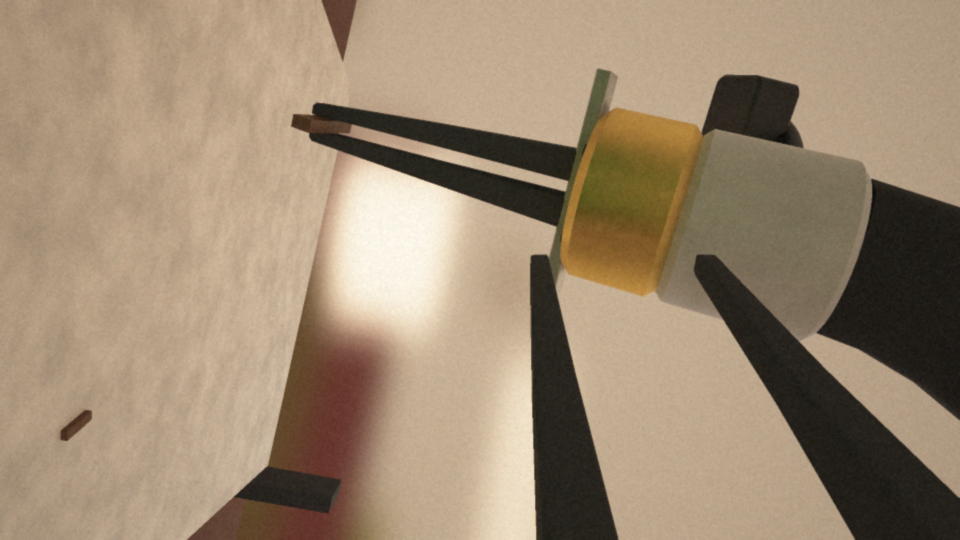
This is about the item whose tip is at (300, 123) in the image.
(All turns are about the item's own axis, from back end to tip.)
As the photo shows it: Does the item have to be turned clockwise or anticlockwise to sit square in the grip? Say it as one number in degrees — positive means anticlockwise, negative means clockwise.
+5
